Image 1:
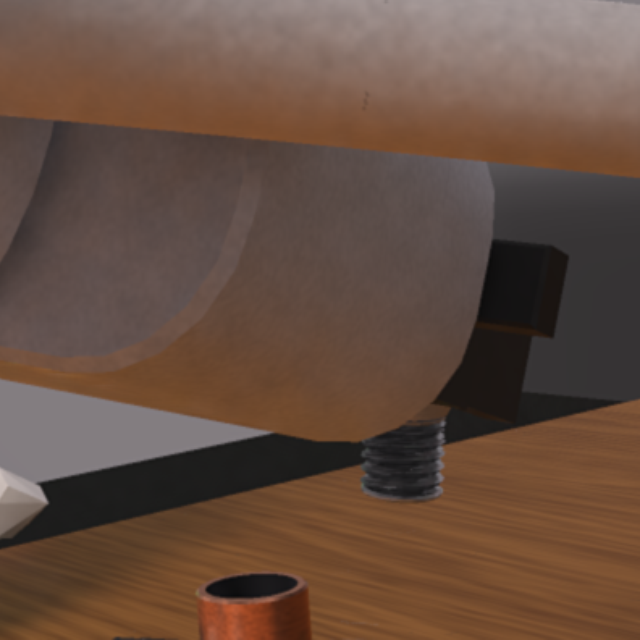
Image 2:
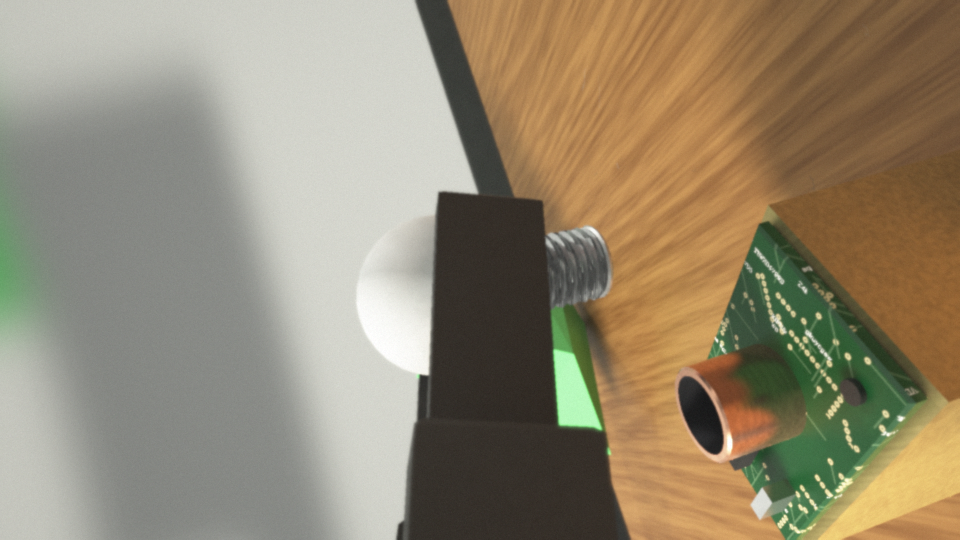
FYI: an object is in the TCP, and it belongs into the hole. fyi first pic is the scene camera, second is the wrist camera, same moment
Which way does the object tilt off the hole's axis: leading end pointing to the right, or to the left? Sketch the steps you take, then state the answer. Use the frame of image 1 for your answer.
Leading end at [401, 492]
10 mm back along its center line: [403, 434]
If it were straight, that would be at [396, 433]
The difference has a component of 6.9 px to the right
At about 6.03 px/mm, that's 6.9 / 6.03 = 1.1 mm
Its back end leans asin(1.1 / 10) = 6° that way, so its leading end points to the left
Answer: left
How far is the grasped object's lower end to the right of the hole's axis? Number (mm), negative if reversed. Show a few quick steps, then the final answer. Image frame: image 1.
Leading end at [401, 492], hole at [251, 585]
Gap along the axis ≈ 8.8 mm
Pushed straight in, it lands at [404, 544]
Its miss has a component of 155.9 px to the right
Scale that way ≈ 6.18 px/mm
Offset = 155.9 / 6.18 = 25.2 mm
Answer: +25.2
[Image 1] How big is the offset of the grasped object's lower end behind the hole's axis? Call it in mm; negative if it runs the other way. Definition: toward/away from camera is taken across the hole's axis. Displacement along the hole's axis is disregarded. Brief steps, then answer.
Image 1: leading end at [401, 492], hole at [251, 585]
Image 2: leading end at [596, 261], hole at [699, 415]
Let g be the gap along the axis, d the offset away from image 1's camera, and s the offset to the right in image 1
s ≈ 25.2 mm
In image 1 it looks 13.3 mm out along the axis: 0.97 g + 0.26 d - 0.01 s = 13.3
In image 2 it looks -31.7 mm across the axis (down is positive): -0.71 d - 0.71 s = -31.7
Solving: g = 8.8 mm, d = 19.4 mm
Answer: +19.4
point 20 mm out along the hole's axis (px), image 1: [241, 459]
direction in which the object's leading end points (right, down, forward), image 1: [-0.03, 0.99, 0.13]
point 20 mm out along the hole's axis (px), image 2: [597, 450]
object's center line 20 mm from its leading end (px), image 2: [495, 282]
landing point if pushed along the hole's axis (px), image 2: [639, 249]
